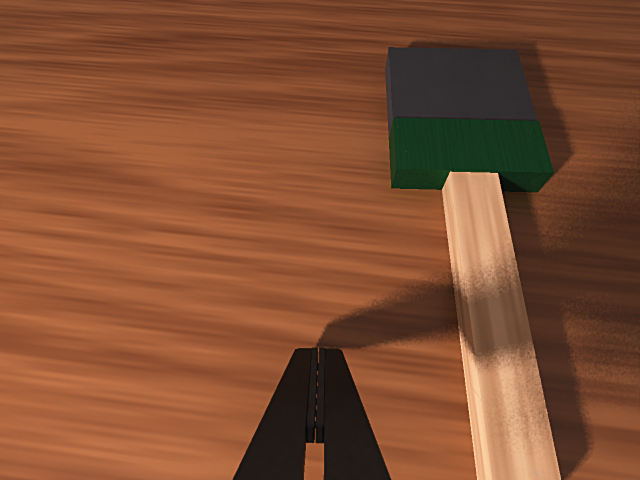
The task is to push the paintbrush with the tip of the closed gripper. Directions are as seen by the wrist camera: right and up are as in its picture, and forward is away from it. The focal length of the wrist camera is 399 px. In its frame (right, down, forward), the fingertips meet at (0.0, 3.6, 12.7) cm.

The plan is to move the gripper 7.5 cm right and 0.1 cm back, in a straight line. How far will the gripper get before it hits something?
About 3.8 cm
